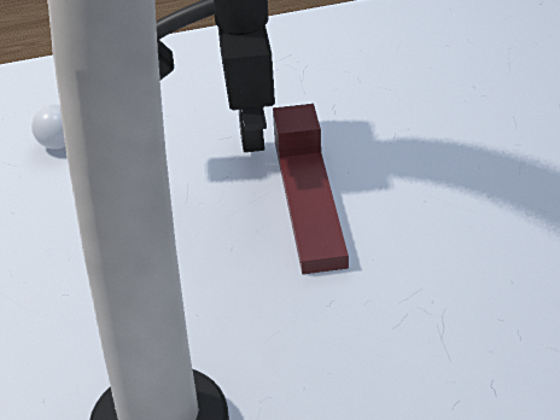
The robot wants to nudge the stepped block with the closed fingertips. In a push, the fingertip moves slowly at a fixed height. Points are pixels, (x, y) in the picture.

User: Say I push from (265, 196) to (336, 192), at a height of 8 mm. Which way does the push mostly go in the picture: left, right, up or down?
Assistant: right

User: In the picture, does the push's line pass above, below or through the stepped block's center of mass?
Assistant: Below it

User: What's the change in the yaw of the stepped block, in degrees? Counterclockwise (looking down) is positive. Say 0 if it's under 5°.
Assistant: 36
